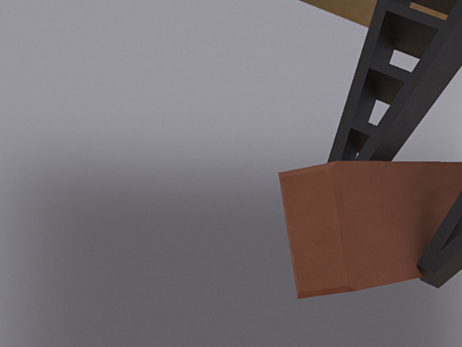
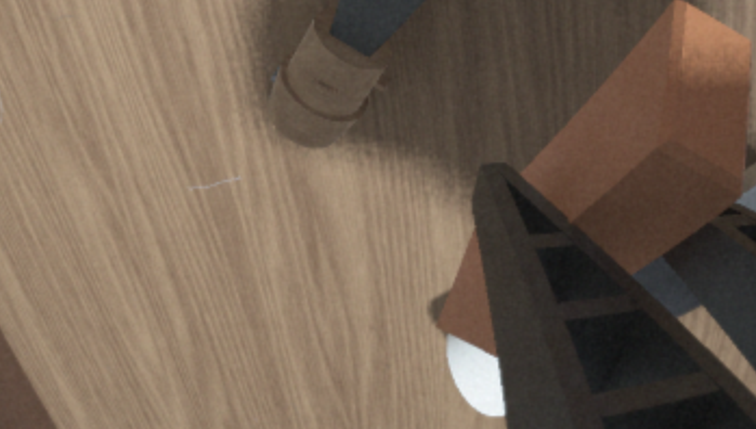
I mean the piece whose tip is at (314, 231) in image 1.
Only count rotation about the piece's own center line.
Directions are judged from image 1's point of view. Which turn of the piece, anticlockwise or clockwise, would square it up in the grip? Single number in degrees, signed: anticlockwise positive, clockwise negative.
-31

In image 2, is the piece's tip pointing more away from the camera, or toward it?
away
